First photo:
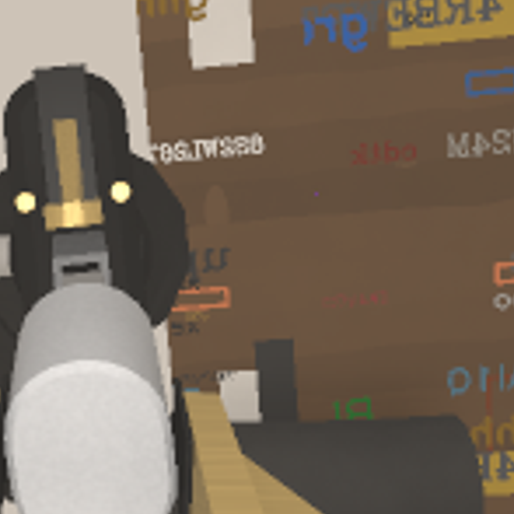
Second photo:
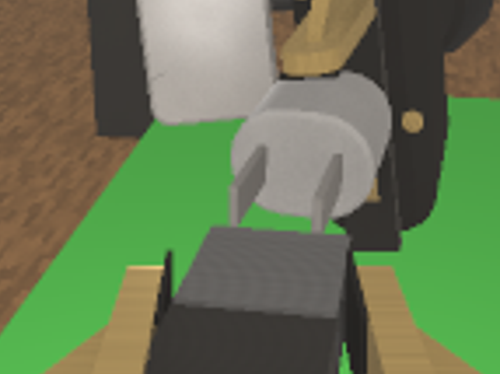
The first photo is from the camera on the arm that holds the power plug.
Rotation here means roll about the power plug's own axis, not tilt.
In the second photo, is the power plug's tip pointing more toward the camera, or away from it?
toward
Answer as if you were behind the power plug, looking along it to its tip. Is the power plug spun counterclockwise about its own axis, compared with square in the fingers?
yes
